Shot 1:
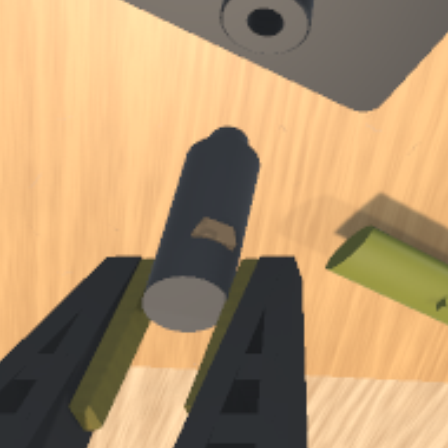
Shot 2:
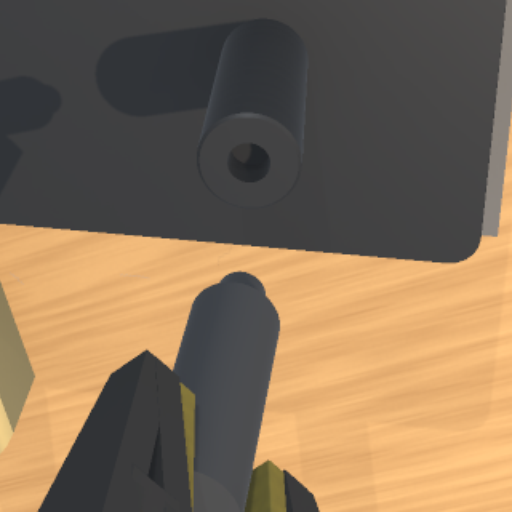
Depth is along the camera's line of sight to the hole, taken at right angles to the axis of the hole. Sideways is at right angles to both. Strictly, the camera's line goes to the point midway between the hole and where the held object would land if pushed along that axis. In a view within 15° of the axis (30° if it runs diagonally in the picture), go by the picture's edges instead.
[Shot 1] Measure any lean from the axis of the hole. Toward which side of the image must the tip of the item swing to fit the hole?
Left
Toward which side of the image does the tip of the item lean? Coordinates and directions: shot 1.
Right
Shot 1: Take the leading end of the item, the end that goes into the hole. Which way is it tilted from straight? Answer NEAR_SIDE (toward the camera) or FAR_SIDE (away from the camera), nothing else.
FAR_SIDE
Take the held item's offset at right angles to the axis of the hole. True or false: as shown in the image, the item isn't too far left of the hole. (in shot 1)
False
